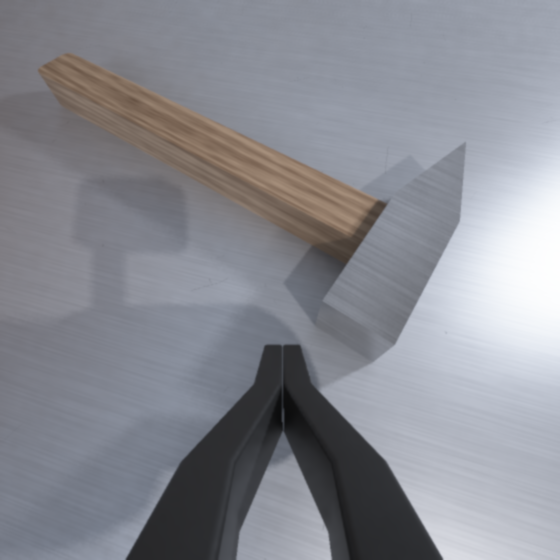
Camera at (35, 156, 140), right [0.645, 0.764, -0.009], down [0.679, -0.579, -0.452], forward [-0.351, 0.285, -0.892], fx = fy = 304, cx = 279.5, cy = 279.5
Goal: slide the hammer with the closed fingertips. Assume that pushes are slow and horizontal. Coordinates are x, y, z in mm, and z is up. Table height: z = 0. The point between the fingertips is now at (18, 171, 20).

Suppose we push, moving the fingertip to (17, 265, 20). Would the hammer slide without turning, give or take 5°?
No
